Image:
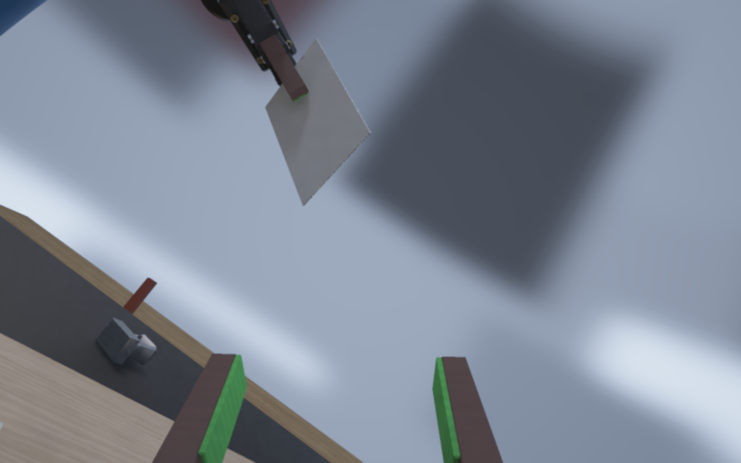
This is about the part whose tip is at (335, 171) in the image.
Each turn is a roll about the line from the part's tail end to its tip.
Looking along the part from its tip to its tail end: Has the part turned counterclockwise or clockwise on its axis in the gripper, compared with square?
counterclockwise
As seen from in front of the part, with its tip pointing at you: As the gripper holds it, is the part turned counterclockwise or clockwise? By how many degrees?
28° counterclockwise
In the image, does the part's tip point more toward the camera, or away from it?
toward
